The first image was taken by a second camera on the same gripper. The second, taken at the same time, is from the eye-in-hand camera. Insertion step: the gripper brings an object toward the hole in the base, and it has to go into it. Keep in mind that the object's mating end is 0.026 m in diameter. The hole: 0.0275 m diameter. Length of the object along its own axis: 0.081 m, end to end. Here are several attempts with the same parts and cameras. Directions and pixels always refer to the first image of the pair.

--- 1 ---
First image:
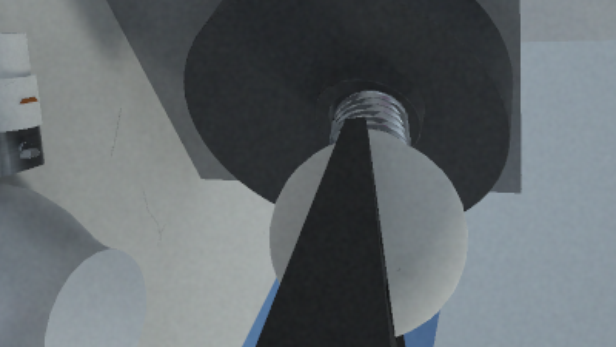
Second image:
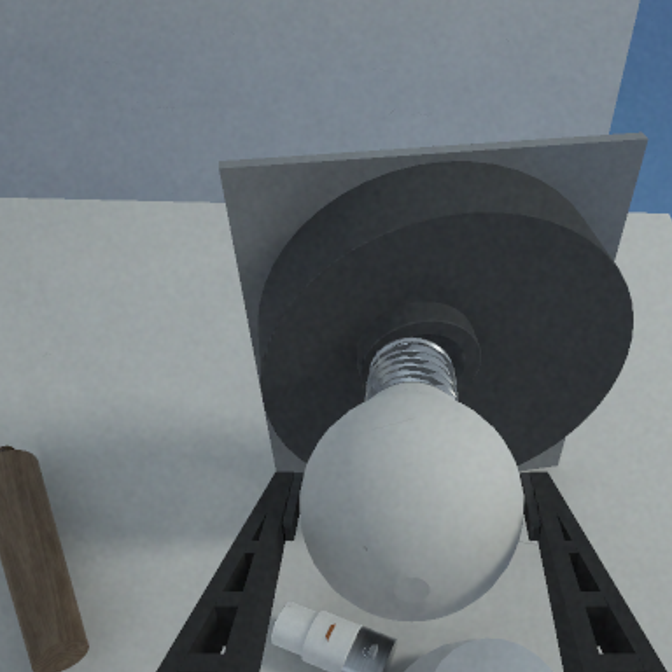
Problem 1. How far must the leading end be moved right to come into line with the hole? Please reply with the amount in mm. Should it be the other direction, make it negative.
-1.0
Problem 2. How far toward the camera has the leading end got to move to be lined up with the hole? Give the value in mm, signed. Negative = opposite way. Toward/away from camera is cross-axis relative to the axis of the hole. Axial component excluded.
-4.6
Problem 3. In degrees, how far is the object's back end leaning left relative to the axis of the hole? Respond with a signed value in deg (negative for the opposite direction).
-8.1
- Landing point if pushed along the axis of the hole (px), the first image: [372, 113]
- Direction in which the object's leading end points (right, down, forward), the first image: [0.00, -0.50, 0.87]

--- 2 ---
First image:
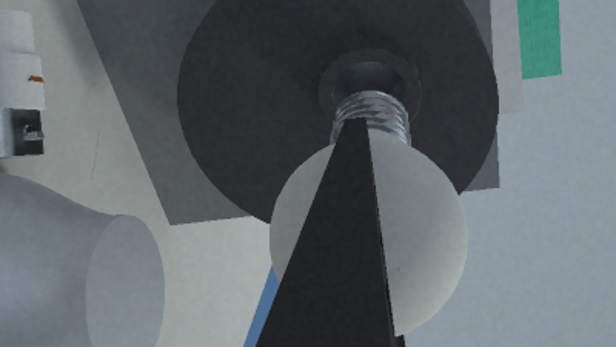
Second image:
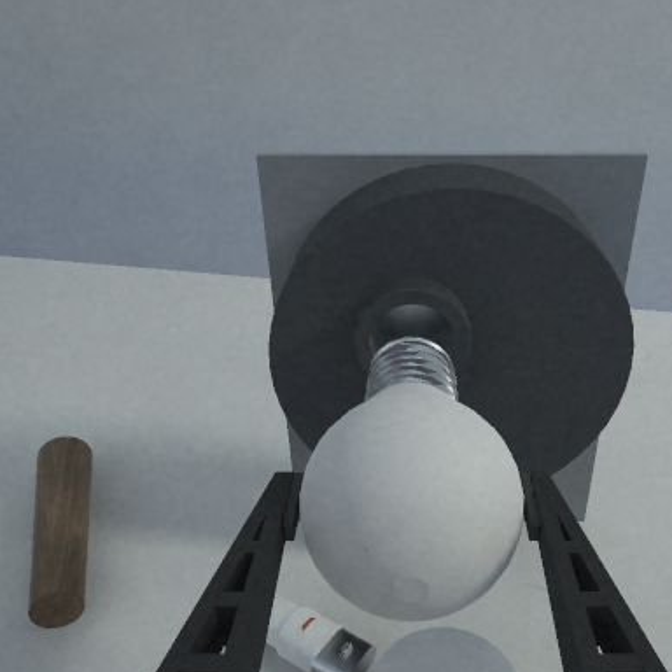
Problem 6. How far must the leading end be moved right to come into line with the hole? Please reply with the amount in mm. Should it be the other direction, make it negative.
-0.6
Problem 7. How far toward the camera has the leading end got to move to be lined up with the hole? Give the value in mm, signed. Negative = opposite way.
-0.5
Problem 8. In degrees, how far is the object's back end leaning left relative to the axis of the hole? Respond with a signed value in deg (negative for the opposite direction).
0.0
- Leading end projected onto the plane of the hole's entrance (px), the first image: [371, 94]
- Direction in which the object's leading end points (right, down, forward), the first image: [0.00, -0.50, 0.87]

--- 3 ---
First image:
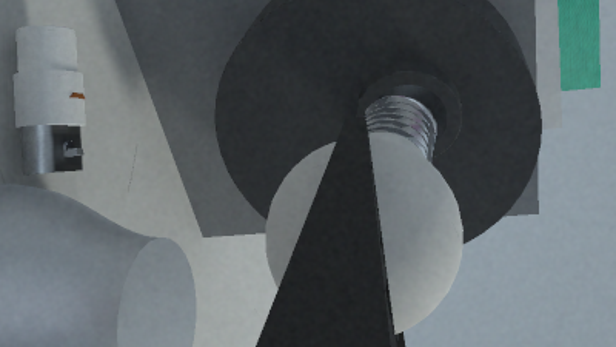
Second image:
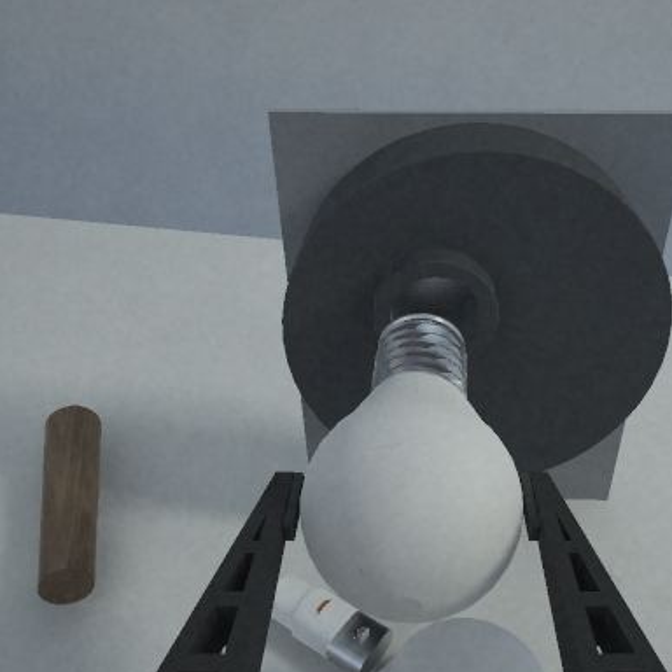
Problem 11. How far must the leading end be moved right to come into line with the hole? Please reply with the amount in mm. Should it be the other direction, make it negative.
+3.1
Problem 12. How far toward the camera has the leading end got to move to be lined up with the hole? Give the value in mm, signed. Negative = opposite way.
-3.6
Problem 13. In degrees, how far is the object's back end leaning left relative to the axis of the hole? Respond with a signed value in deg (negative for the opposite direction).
+7.4
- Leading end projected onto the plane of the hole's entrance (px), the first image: [400, 110]
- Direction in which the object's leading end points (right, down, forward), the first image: [0.19, -0.47, 0.86]

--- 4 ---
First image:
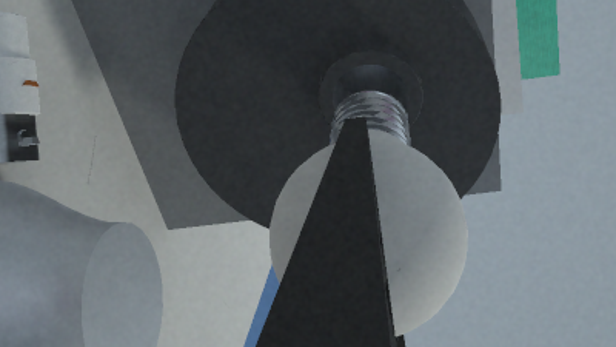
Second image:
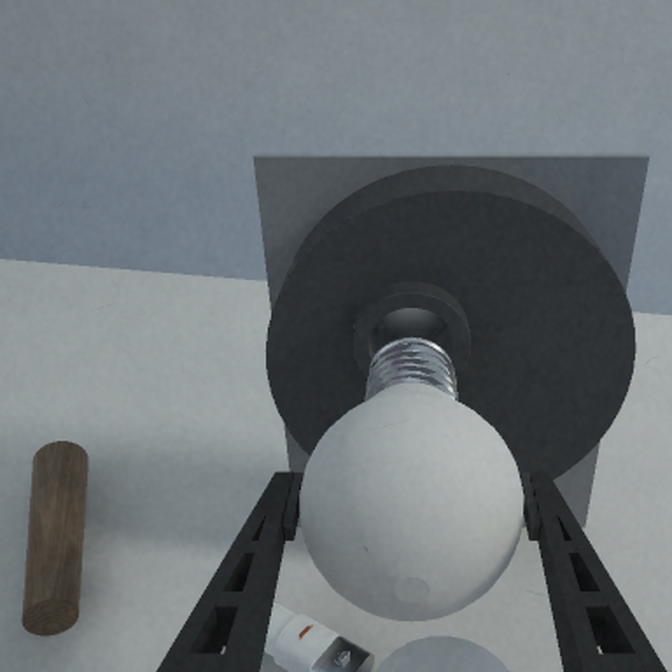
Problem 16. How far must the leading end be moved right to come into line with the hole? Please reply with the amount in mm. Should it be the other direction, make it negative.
0.0
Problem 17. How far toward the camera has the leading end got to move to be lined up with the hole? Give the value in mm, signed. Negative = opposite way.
0.0
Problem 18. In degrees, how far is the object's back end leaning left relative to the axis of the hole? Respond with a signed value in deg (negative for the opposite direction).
0.0
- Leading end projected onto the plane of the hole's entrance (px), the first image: [370, 99]
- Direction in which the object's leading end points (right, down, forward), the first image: [0.00, -0.50, 0.87]

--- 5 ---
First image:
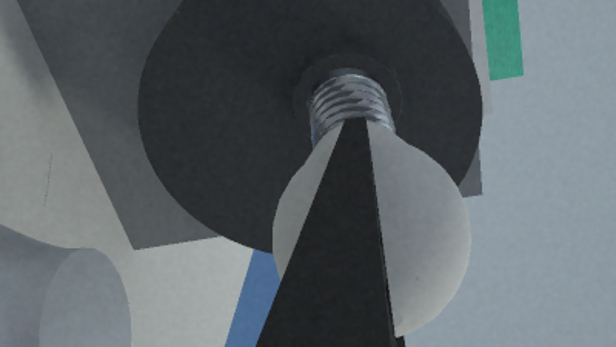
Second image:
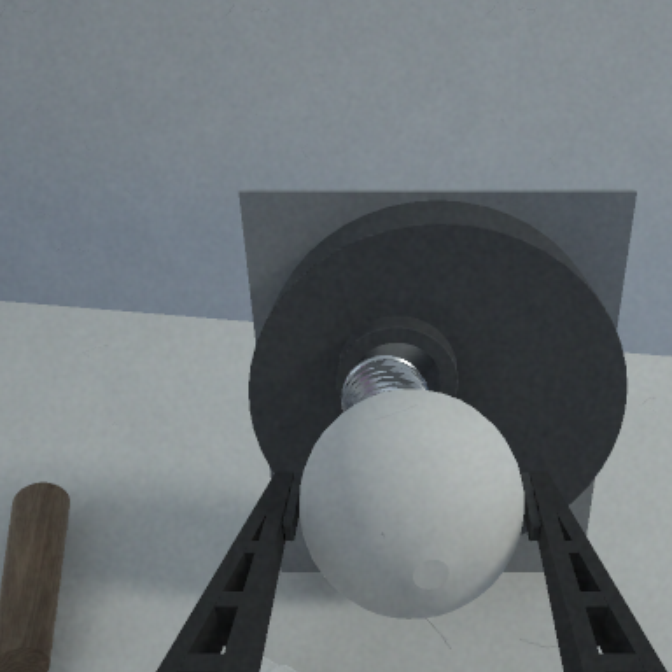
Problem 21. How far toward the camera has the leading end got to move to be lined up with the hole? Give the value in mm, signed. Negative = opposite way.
-4.0
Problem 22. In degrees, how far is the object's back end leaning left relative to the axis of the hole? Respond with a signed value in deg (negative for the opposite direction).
-4.3
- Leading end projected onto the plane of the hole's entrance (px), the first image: [347, 94]
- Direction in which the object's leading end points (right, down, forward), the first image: [-0.14, -0.60, 0.78]

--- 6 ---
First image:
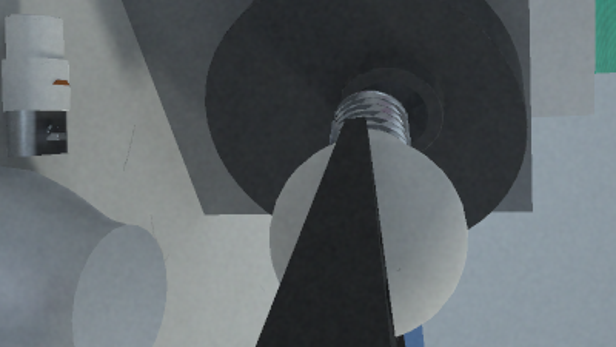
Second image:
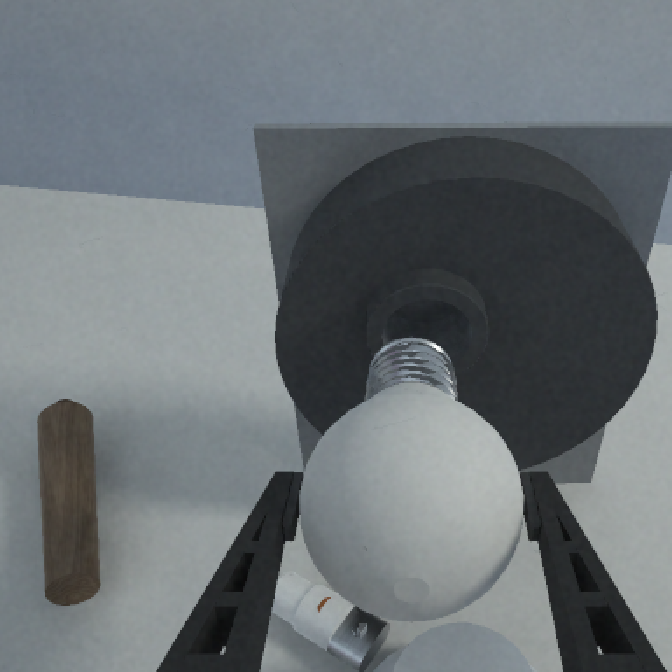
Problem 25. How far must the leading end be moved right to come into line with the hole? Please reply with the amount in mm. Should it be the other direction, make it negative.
+6.0
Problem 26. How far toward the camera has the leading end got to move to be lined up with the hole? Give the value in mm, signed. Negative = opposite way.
-3.1
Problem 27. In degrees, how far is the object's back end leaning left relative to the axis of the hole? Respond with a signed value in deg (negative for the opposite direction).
-8.2
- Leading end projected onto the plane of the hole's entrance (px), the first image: [375, 103]
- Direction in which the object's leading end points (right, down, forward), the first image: [0.00, -0.50, 0.87]
